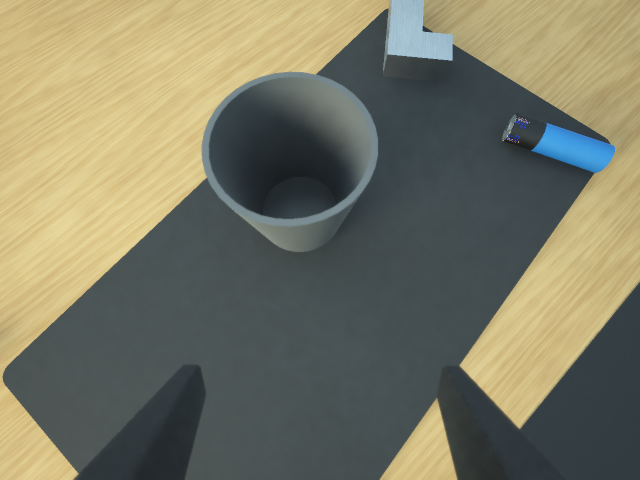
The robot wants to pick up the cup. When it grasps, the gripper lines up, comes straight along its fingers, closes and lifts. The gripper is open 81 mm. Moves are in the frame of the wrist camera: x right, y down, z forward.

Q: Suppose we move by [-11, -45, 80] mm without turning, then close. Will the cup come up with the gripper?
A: No.

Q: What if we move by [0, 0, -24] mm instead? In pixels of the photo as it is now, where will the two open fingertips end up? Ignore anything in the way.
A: [175, 413] and [468, 415]

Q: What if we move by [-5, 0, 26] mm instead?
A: [212, 355] and [406, 356]

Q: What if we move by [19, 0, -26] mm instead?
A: [241, 418] and [543, 420]

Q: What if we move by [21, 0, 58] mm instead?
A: [281, 334] and [441, 335]

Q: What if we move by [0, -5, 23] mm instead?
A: [221, 346] and [420, 347]

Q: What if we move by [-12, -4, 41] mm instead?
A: [206, 335] and [383, 336]

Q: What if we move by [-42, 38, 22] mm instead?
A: [118, 453] and [317, 454]
